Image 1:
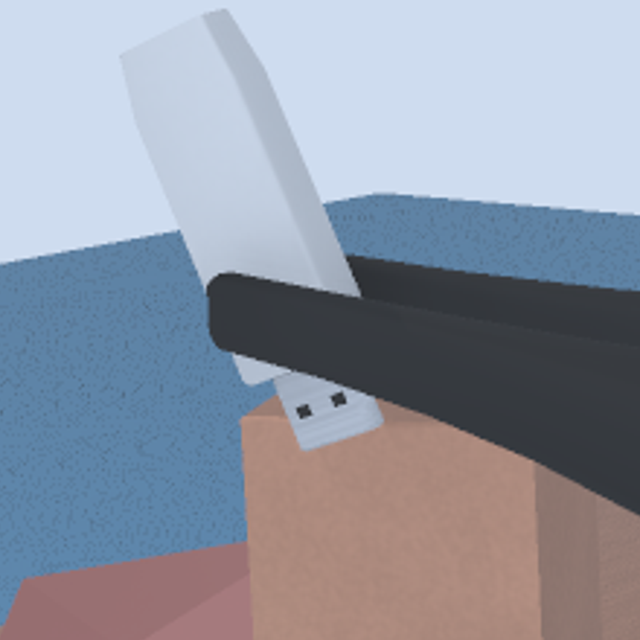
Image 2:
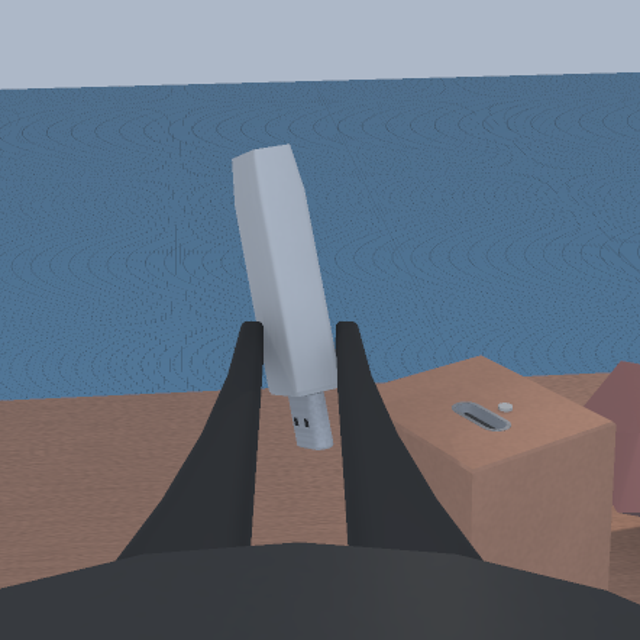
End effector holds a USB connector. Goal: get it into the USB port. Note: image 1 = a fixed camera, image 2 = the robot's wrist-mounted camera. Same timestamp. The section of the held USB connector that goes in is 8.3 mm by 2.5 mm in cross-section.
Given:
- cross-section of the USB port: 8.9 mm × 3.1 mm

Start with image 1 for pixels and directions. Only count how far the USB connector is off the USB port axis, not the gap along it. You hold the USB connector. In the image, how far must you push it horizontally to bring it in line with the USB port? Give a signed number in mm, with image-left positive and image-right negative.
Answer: -8.8 mm
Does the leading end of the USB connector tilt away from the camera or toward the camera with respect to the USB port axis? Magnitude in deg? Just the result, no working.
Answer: toward, 8 degrees
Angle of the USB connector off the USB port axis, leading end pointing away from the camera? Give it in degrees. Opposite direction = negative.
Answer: -8
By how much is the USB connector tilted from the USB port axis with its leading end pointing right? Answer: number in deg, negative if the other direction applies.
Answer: +20
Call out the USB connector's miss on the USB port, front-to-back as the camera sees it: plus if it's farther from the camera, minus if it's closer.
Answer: -24.3 mm
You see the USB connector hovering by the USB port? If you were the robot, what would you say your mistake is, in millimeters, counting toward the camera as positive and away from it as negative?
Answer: +24.3 mm
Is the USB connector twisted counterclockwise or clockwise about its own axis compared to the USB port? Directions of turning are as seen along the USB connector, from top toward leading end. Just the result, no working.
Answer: clockwise
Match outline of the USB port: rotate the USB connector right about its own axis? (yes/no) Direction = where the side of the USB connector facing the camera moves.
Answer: yes
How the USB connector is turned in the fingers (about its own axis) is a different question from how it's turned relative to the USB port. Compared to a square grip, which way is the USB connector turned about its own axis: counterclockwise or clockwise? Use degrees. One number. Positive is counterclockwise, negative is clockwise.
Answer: +21
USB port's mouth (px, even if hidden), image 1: (440, 395)
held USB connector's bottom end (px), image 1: (343, 437)
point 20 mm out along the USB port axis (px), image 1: (430, 187)
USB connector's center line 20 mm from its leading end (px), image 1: (252, 220)
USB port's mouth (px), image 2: (480, 416)
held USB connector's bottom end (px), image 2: (315, 446)
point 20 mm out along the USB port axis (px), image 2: (484, 275)
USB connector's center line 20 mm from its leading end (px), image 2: (285, 288)
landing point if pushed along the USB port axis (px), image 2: (315, 463)
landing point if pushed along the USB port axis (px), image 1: (345, 464)
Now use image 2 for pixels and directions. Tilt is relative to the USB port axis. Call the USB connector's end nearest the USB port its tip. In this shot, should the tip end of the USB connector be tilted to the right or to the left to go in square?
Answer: It should be tilted to the left.
